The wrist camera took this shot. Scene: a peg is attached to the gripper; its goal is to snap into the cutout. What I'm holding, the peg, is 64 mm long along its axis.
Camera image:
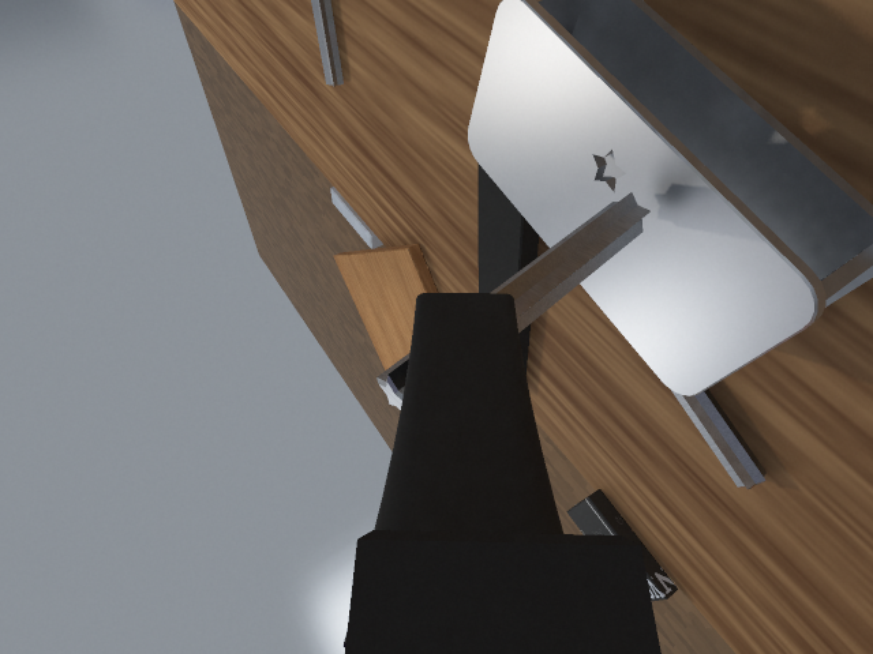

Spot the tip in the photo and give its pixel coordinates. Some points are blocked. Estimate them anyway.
(632,211)

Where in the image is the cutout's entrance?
(607,170)

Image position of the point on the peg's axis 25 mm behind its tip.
(554,272)

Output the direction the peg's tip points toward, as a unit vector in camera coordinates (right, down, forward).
[0.73, -0.54, 0.43]

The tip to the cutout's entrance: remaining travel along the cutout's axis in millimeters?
4 mm

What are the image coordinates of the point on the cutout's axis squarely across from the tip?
(593,177)

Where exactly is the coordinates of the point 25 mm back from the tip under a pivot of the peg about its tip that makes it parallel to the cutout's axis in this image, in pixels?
(538,261)

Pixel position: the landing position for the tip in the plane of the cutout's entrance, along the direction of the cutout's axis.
(647,203)

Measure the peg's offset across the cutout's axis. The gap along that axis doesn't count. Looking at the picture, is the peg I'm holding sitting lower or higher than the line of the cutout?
lower

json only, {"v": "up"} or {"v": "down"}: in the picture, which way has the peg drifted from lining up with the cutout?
{"v": "down"}

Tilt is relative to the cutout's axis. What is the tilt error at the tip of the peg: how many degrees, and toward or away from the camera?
6° away from the camera

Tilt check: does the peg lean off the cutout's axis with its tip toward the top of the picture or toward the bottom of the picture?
Up

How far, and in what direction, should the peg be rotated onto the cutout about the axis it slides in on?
13 degrees clockwise

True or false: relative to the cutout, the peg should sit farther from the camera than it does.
True

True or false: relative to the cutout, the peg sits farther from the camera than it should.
False

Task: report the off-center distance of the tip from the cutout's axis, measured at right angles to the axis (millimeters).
12
